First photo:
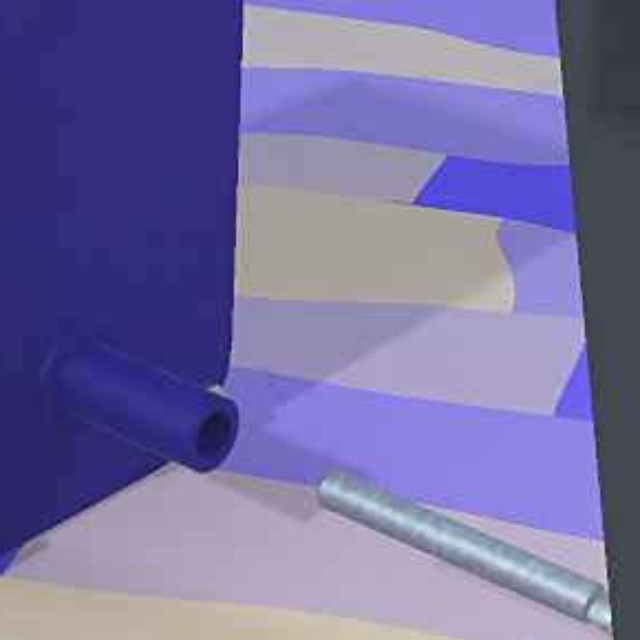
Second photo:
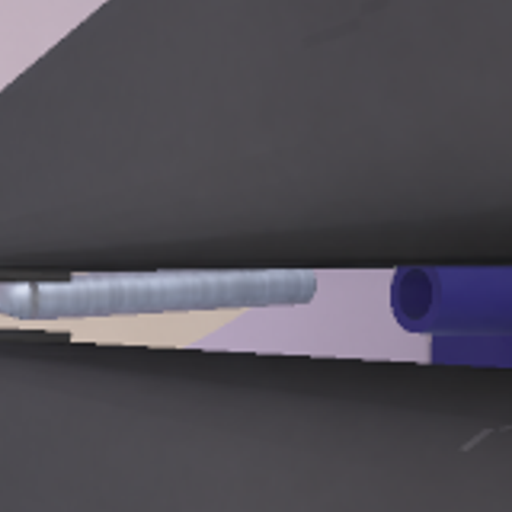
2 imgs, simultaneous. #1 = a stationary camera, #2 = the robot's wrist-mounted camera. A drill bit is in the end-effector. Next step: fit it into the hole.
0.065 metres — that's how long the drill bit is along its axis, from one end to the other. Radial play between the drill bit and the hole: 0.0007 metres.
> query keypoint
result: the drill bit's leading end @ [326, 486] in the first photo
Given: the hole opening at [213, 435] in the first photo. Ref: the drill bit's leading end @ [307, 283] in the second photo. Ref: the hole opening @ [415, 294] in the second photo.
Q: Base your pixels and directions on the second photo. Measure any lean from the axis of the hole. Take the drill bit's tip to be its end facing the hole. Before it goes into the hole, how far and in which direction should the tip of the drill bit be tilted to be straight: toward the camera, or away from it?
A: 2.5° away from the camera
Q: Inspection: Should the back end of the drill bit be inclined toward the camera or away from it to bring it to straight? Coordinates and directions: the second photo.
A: The back end should be inclined 2.5° toward the camera.
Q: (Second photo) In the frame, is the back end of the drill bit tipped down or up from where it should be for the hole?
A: down
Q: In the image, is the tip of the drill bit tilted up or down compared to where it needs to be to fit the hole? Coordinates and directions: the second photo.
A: up
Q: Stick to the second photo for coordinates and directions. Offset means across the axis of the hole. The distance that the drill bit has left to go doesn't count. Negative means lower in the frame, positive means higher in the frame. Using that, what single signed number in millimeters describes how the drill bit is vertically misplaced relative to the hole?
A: +0.7 mm
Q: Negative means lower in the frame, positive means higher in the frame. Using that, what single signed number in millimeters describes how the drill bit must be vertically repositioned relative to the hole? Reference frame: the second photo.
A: -0.7 mm
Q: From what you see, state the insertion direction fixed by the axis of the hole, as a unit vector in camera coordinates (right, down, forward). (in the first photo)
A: [-0.80, -0.29, 0.53]
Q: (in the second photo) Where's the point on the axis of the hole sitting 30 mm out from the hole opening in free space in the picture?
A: [167, 285]
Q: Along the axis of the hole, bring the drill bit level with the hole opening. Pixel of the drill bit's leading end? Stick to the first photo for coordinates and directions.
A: [209, 435]
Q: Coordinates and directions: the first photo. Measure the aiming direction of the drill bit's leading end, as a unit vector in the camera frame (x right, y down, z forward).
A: [-0.83, -0.31, 0.46]
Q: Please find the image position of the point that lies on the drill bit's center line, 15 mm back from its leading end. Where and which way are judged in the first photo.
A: [461, 545]
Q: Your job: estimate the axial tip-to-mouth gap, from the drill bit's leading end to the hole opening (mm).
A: 14.5
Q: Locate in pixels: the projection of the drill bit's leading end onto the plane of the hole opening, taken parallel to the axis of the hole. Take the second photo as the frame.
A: [417, 287]
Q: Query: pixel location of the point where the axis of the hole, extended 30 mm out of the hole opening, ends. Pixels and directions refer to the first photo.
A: [464, 546]
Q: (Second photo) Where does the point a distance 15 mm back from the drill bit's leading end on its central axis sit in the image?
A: [171, 290]
